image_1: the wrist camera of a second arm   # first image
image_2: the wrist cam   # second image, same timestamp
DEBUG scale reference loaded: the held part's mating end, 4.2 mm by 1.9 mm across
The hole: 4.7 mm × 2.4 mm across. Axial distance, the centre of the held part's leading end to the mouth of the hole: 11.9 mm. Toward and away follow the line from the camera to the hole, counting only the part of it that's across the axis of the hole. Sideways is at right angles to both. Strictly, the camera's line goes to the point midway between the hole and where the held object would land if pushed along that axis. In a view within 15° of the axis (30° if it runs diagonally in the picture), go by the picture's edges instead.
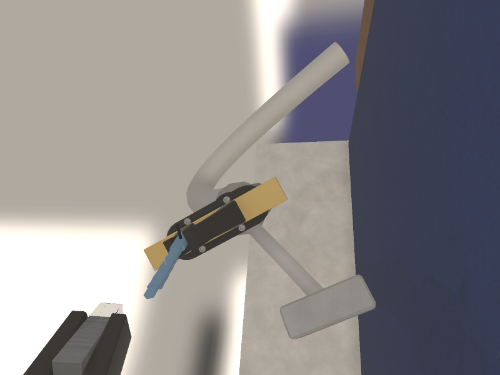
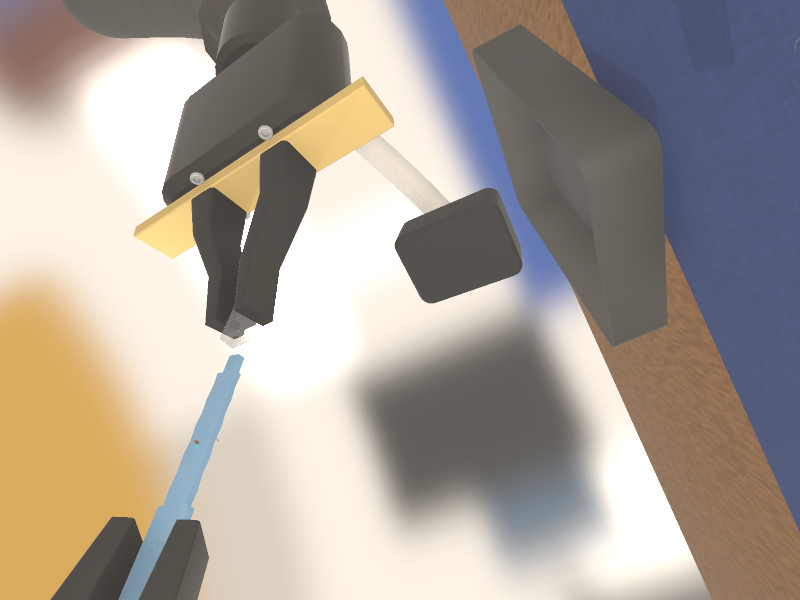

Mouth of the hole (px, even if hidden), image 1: (112, 309)
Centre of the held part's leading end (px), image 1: (149, 296)
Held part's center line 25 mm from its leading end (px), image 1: (168, 263)
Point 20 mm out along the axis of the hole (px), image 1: (135, 277)
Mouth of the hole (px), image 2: (234, 340)
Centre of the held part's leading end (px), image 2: (235, 357)
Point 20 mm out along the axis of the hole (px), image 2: (211, 396)
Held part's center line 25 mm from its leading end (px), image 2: (202, 441)
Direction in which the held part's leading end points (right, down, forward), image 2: [0.04, -0.67, 0.74]
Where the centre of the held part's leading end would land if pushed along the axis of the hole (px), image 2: (248, 324)
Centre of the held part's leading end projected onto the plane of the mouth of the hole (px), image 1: (136, 317)

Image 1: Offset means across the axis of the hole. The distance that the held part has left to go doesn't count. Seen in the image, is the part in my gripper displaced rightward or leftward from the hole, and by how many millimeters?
Rightward, 8.2 mm

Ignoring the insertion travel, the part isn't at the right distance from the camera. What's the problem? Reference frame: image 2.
It's too close to the camera.

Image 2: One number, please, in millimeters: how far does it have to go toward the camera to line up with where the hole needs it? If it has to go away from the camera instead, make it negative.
-8.2 mm
